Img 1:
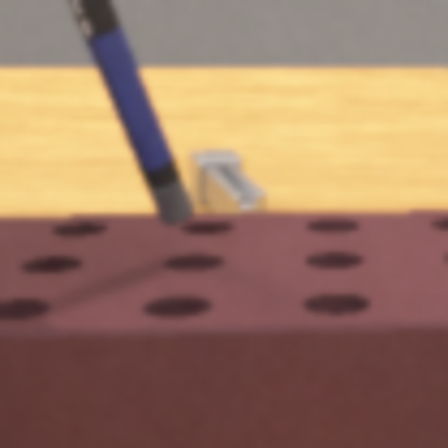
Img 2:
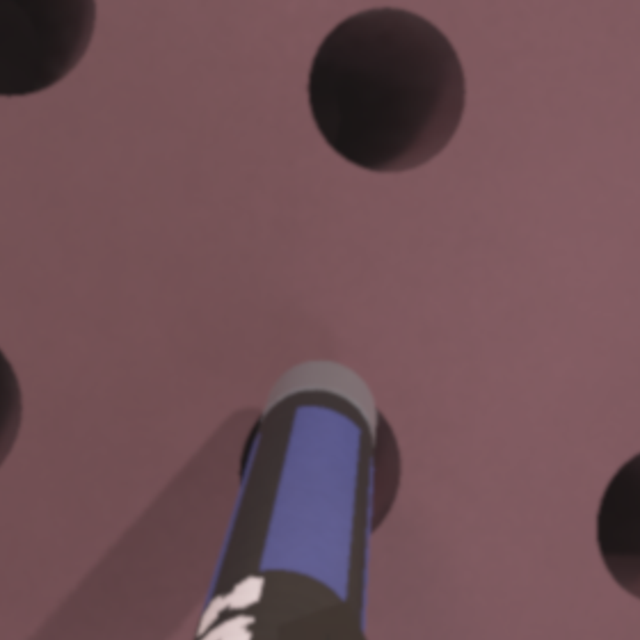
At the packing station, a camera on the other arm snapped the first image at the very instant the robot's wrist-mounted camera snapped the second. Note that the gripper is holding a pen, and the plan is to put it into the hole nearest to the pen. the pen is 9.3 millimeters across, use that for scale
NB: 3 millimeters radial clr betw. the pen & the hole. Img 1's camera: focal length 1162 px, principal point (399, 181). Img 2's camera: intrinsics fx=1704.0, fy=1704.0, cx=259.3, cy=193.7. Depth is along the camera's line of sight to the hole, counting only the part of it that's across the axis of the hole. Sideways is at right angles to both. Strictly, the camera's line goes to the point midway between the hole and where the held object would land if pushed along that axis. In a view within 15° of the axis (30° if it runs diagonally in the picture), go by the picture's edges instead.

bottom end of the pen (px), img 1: (179, 218)
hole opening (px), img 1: (194, 262)
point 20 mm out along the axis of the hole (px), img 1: (191, 185)
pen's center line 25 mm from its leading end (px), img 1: (143, 131)
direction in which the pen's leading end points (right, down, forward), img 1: [0.27, 0.87, 0.41]
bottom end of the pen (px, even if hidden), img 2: (321, 411)
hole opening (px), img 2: (321, 470)
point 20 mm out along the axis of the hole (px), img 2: (391, 505)
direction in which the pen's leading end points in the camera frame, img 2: [0.08, -0.13, 0.99]
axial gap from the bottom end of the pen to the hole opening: 10.2 mm
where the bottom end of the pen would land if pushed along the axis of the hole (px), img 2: (289, 399)
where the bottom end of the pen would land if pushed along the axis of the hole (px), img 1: (180, 256)
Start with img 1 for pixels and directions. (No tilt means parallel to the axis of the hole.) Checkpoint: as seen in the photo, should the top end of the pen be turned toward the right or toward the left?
right
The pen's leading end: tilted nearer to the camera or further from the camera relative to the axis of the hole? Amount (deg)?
further, 10°
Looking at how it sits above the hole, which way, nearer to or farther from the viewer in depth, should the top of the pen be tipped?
Away from the viewer
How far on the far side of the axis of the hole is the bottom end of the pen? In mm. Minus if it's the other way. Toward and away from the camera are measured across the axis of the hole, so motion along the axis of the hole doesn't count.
6.3
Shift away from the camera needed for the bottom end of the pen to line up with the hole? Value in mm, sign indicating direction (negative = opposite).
-6.3
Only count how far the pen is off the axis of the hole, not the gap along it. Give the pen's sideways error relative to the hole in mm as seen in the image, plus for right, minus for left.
-3.4 mm
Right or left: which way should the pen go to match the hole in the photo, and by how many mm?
Right, 3.4 mm
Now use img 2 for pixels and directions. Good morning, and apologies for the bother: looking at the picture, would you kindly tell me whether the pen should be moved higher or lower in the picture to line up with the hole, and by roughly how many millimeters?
Lower, by 4.7 mm
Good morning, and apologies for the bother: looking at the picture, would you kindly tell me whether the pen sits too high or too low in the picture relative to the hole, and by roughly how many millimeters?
Too high, by 4.7 mm
